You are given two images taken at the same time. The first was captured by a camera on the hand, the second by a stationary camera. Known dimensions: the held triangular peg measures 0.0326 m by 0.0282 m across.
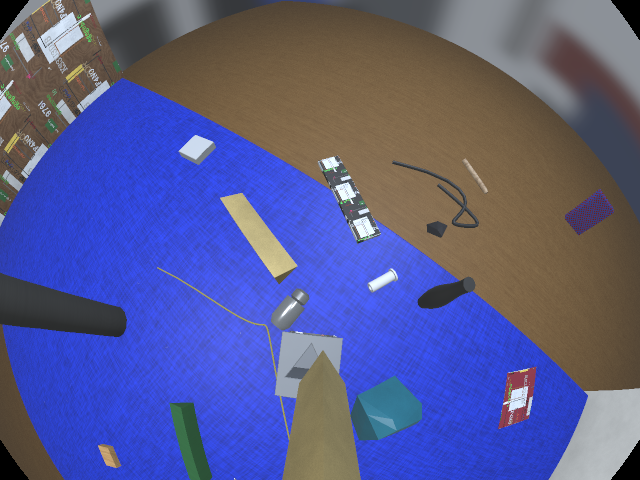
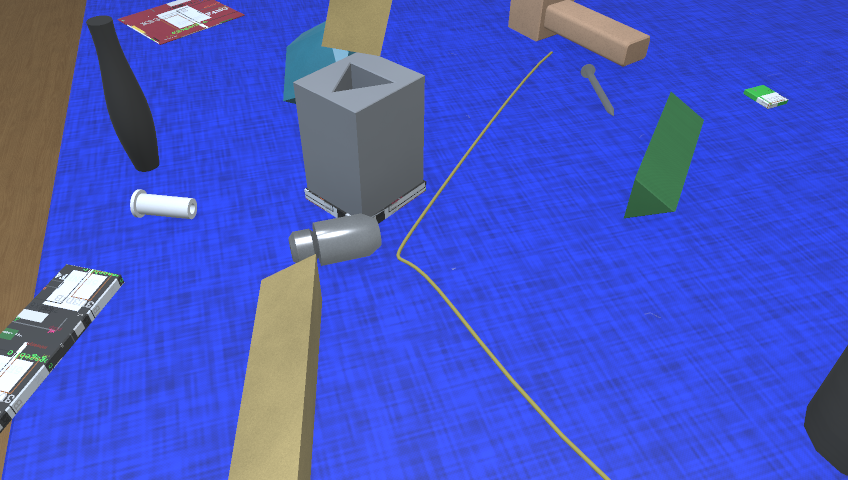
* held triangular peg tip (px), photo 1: (322, 372)
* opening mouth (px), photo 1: (308, 368)
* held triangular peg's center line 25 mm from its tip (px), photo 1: (322, 393)
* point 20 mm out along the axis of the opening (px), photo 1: (308, 372)
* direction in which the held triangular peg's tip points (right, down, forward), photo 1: [0.01, 0.02, 1.00]
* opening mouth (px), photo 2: (359, 78)
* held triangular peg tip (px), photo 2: (345, 46)
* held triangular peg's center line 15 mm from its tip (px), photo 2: (350, 17)
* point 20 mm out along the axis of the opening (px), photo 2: (357, 42)
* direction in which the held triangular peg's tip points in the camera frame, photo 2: [-0.25, 0.88, 0.41]
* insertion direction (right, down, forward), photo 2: [-0.01, 0.74, 0.67]
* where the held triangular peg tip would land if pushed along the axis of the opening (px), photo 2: (347, 72)
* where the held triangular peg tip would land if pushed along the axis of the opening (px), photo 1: (321, 369)
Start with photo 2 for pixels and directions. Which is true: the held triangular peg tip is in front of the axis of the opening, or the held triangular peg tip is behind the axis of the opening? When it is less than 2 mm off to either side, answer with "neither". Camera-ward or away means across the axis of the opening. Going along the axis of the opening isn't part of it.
behind
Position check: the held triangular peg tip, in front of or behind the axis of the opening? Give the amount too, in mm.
7 mm behind
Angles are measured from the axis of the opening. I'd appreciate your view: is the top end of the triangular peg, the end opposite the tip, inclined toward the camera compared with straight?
No
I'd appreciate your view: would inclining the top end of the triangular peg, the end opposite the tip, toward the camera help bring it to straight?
Yes
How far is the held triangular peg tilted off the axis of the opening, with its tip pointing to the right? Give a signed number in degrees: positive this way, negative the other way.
-15
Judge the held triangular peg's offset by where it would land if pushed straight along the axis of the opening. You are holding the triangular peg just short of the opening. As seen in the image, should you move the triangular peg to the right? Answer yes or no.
Yes
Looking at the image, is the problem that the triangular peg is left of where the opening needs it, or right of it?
It's left of it.
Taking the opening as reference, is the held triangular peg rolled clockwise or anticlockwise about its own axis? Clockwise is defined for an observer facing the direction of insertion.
anticlockwise
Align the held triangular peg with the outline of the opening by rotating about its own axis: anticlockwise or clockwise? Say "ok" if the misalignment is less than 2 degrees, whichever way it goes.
clockwise
